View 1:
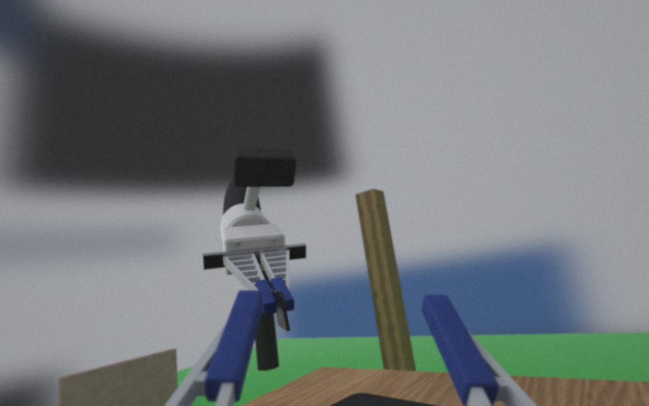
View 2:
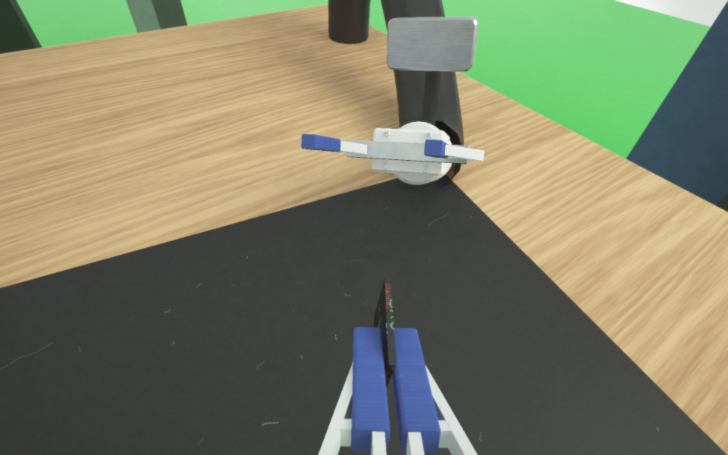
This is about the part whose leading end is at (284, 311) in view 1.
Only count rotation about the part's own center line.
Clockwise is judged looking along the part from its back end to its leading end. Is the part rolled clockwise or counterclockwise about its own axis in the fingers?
Clockwise
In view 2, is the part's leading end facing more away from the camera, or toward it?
Away
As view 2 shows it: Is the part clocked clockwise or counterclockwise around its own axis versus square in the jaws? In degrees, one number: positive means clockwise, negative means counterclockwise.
+6
